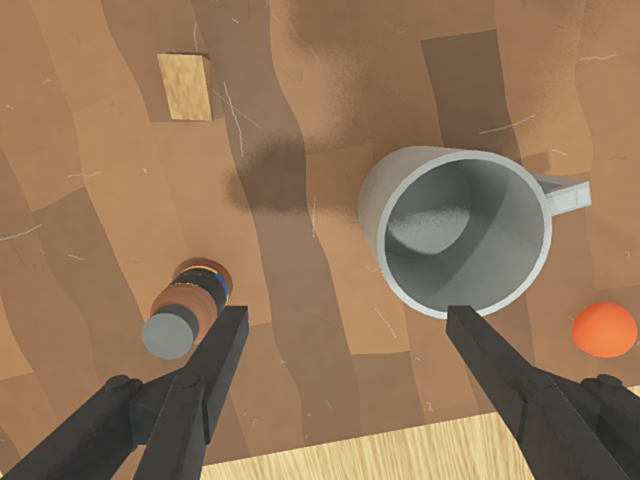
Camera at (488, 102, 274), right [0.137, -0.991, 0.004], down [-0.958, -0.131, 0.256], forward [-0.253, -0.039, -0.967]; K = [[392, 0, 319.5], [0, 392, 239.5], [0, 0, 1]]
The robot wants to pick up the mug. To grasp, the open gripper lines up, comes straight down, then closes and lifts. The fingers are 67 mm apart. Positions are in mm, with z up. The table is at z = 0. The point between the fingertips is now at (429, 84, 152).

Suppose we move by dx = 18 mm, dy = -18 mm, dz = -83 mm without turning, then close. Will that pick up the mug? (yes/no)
yes

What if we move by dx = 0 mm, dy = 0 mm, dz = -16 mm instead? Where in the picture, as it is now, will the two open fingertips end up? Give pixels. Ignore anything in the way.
(256, 300) and (433, 300)

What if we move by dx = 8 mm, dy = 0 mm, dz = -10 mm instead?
(255, 286) and (442, 286)

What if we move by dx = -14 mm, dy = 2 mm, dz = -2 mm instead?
(239, 353) and (429, 353)

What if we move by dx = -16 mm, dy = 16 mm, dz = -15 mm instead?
(210, 333) and (384, 333)
